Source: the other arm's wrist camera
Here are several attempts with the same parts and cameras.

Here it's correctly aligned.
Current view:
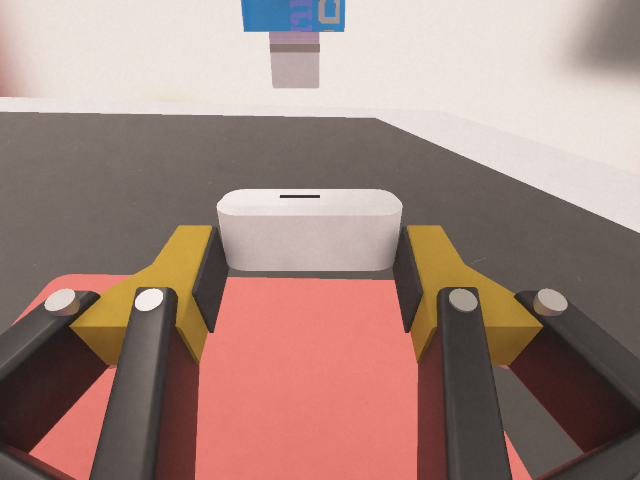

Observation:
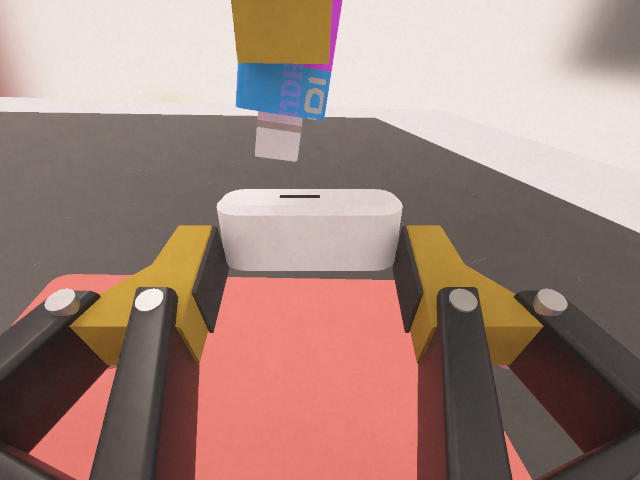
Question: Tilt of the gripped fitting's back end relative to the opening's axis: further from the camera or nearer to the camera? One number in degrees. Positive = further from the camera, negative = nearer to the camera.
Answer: 5.3
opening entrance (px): [299, 196]
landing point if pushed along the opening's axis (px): [278, 196]
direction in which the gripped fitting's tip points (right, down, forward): [-0.16, 0.89, 0.42]

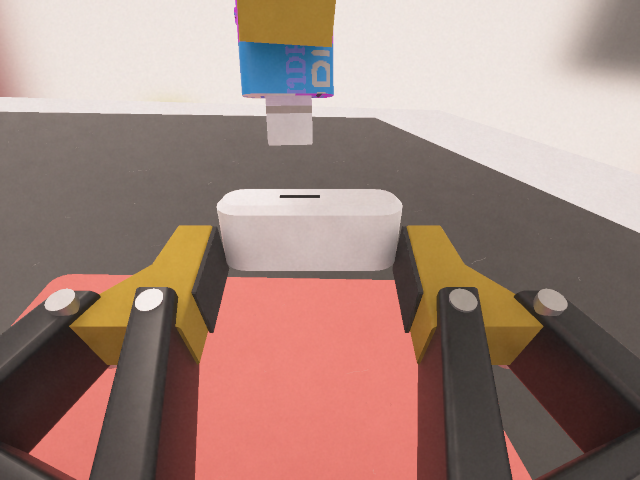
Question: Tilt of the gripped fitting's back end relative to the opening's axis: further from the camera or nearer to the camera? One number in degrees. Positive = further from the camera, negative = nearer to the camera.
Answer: 16.1
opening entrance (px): [299, 196]
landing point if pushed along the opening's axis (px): [292, 200]
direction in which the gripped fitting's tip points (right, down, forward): [0.02, 0.96, 0.26]

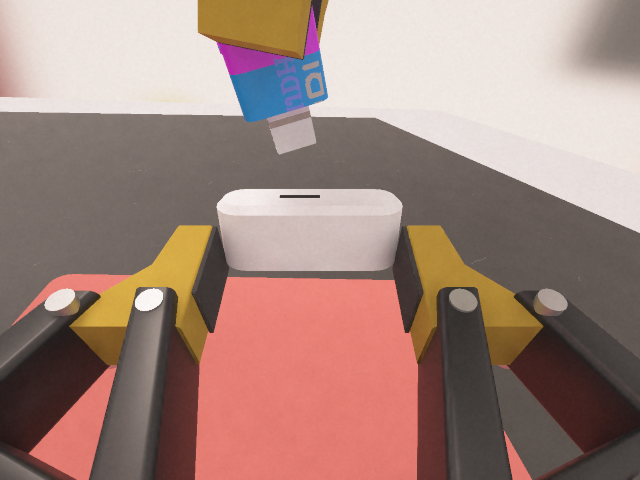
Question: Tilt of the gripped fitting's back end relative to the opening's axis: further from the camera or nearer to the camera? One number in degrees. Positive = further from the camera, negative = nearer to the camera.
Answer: -9.0
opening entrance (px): [299, 196]
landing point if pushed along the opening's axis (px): [298, 188]
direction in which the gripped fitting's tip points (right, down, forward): [0.19, 0.74, 0.65]

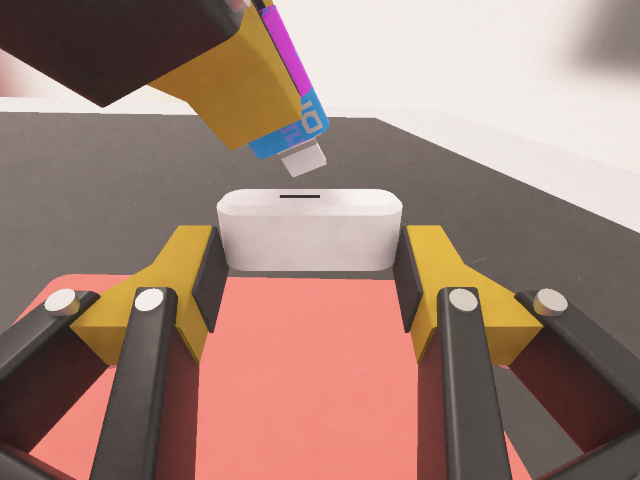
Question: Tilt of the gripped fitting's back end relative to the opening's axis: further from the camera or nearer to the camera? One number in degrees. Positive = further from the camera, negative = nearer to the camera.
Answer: -18.2
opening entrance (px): [299, 196]
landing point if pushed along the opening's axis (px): [309, 184]
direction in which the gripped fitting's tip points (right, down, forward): [0.40, 0.58, 0.71]

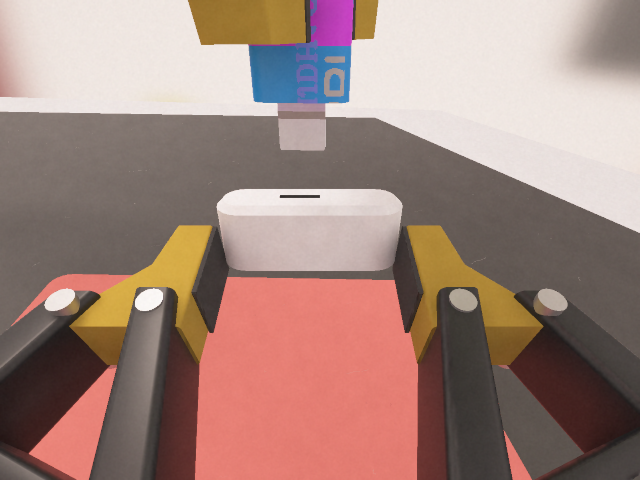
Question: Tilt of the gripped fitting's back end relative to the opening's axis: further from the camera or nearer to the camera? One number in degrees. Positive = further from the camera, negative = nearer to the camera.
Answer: 0.0
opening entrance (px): [299, 196]
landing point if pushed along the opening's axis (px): [304, 202]
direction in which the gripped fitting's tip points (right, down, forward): [0.00, 0.85, 0.52]

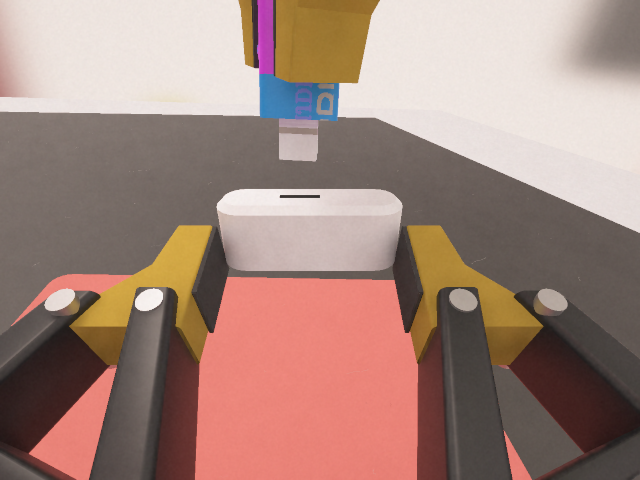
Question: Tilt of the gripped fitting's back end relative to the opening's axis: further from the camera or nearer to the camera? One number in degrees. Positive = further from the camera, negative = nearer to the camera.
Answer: 11.3
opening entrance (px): [299, 196]
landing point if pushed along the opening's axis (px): [298, 182]
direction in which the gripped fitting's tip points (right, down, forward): [-0.04, 0.94, 0.34]

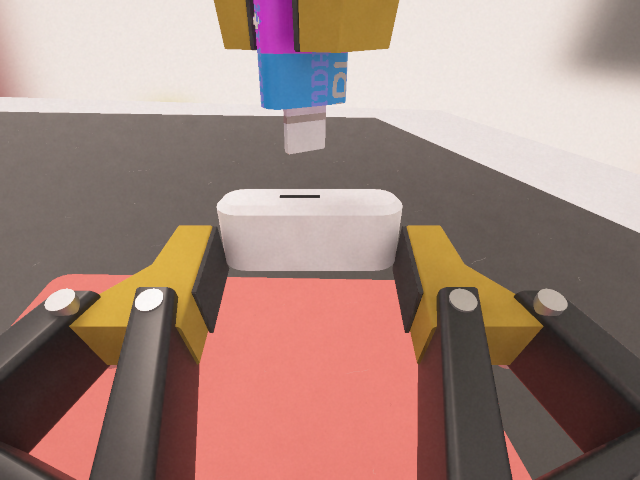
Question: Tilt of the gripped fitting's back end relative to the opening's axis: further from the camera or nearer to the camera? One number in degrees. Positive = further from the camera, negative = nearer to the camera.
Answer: 0.2
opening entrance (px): [299, 196]
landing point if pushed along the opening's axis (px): [306, 196]
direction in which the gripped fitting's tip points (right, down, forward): [-0.01, 0.86, 0.52]
